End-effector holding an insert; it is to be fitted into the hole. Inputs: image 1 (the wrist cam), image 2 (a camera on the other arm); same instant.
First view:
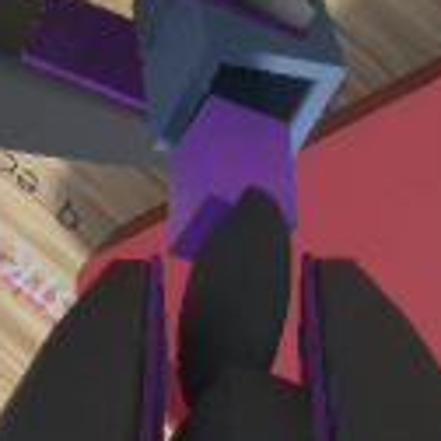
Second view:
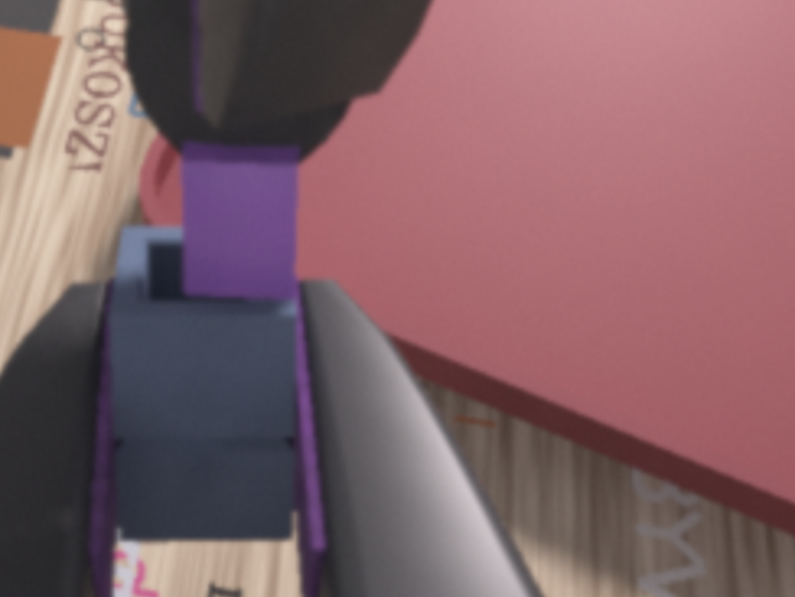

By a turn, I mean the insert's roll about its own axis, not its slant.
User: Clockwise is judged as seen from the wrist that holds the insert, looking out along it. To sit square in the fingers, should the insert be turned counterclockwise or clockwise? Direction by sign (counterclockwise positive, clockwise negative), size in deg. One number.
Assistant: 27.9
